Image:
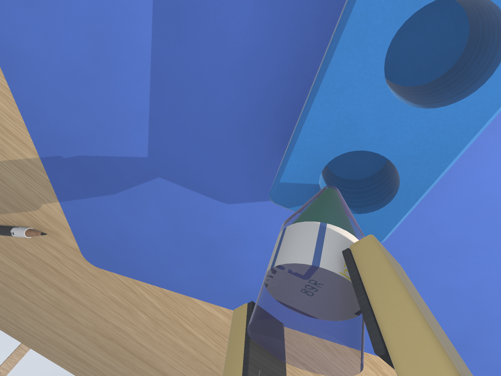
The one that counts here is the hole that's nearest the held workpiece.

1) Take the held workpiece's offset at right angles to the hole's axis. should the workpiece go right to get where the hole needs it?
yes
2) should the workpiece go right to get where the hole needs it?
yes
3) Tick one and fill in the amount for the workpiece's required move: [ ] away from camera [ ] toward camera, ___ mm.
Toward camera, 2.9 mm
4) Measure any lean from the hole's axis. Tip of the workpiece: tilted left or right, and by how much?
Right by 5°
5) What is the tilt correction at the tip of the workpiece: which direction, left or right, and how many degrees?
Left, 5°
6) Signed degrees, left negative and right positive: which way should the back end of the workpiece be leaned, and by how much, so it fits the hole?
+5°
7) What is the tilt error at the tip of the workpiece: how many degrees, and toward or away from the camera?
6° toward the camera
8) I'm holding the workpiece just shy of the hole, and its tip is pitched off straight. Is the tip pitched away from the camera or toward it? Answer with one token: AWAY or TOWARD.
TOWARD
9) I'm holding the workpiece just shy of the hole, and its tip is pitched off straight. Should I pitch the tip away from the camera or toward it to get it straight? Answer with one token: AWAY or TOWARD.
AWAY
